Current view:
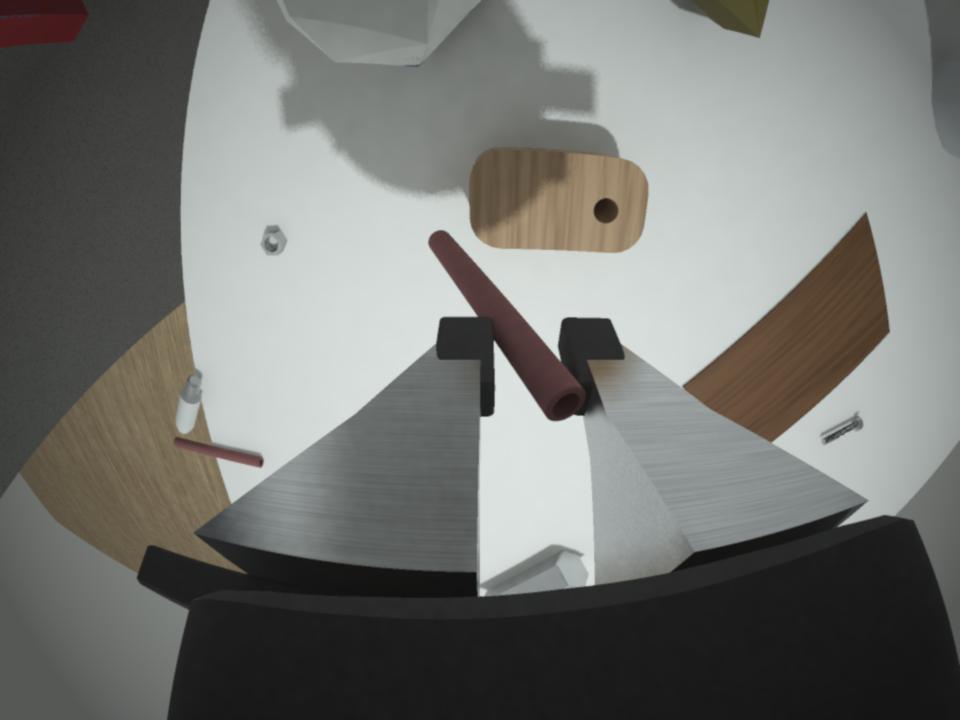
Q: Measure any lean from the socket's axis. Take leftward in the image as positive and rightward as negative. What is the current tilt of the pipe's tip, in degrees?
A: 21°

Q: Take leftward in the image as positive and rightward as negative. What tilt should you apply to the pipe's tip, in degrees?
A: -21°

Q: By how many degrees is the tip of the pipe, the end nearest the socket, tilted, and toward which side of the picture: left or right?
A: 21° to the left

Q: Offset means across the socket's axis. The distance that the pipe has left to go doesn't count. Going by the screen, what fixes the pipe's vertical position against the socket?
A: Bring it higher

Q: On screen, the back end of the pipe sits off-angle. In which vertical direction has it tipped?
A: Down

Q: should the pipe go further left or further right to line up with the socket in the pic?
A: further right

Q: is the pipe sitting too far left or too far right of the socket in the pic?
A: too far left
